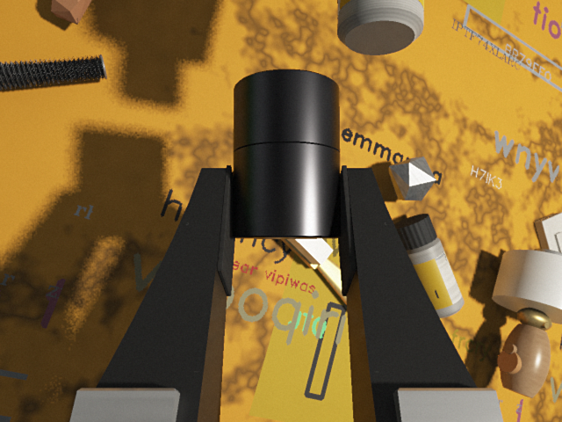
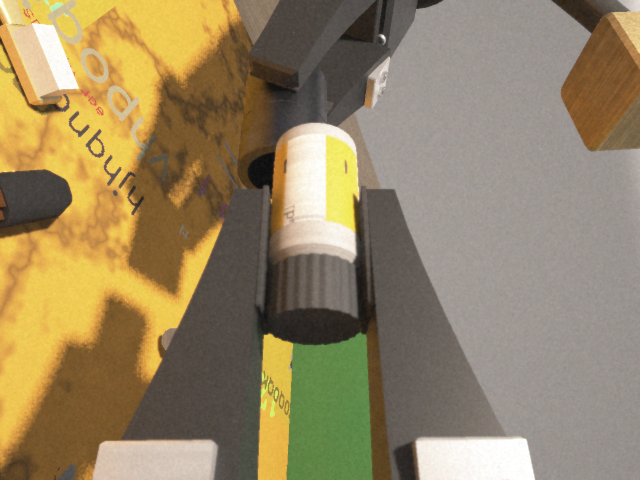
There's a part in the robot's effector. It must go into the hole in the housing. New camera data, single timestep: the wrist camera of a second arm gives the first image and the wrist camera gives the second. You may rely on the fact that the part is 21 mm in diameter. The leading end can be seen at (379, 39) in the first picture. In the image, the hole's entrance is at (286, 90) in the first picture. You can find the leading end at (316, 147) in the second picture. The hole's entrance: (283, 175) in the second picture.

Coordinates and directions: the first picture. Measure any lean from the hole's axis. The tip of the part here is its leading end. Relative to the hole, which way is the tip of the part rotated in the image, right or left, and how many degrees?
Left, 2.3 degrees
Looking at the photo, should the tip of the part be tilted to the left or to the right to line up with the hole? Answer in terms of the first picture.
To the right.
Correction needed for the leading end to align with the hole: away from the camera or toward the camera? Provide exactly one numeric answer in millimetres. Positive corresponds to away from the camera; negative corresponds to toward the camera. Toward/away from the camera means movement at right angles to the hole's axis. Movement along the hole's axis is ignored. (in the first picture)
8
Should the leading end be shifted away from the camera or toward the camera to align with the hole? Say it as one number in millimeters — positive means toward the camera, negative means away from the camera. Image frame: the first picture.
-8
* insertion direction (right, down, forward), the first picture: [0.00, 1.00, -0.08]
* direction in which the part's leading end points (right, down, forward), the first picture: [-0.04, 1.00, -0.09]
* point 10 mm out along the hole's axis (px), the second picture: (281, 201)
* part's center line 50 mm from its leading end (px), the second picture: (314, 324)
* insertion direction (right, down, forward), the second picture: [-0.01, -0.86, 0.51]
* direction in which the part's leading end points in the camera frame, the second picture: [0.00, -0.84, 0.54]
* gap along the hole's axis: 9 mm
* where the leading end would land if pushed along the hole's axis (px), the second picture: (316, 122)
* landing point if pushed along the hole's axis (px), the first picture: (379, 74)
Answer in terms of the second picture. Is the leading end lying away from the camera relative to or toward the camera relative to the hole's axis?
toward
